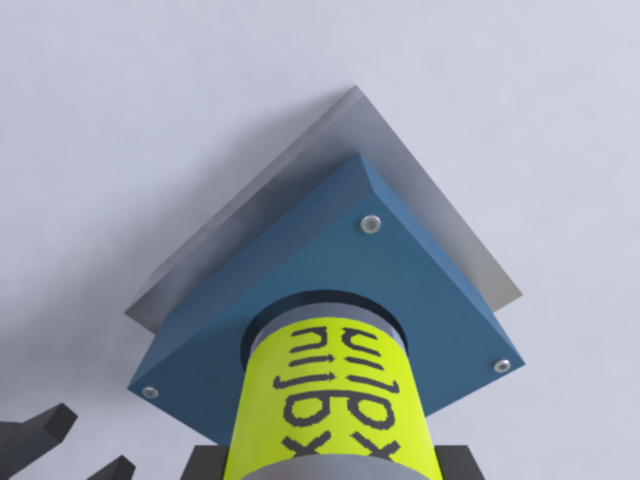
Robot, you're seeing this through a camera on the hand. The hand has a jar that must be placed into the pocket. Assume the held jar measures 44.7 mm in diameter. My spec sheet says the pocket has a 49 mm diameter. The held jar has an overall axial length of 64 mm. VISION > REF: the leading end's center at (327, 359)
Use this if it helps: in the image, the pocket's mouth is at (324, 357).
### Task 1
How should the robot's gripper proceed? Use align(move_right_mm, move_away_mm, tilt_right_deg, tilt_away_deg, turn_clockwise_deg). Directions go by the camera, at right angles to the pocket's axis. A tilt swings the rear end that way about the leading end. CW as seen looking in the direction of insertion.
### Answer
align(-1.0, -0.6, 0, 0, 0)
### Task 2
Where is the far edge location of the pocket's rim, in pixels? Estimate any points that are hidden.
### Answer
(325, 413)
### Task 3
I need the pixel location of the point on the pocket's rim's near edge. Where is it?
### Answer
(321, 289)
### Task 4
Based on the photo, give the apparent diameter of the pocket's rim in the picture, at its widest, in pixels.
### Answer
168 px
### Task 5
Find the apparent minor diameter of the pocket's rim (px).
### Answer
123 px
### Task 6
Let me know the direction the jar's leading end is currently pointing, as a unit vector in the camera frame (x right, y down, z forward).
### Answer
[0.00, -0.46, 0.89]
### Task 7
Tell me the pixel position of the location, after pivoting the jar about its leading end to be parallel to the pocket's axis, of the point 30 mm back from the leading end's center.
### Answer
(331, 463)
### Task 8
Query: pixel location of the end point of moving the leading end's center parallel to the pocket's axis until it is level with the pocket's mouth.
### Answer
(327, 359)
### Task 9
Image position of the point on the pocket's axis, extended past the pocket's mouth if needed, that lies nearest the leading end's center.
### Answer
(324, 358)
